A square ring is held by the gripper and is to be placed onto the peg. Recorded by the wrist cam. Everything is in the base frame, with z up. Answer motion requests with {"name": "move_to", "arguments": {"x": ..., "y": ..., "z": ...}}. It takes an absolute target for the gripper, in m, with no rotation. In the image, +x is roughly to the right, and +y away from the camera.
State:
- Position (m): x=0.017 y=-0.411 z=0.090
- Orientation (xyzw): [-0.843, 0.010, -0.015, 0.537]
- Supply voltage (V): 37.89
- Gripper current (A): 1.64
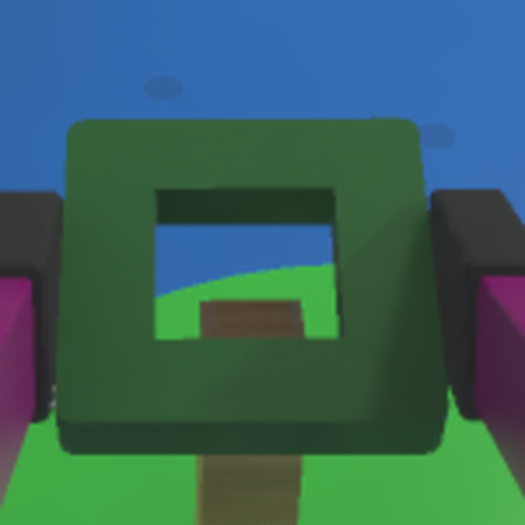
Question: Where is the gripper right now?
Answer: x=0.017 y=-0.411 z=0.090

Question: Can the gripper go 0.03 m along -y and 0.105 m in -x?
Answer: {"name": "move_to", "arguments": {"x": -0.088, "y": -0.441, "z": 0.090}}

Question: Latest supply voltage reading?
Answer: 37.89 V
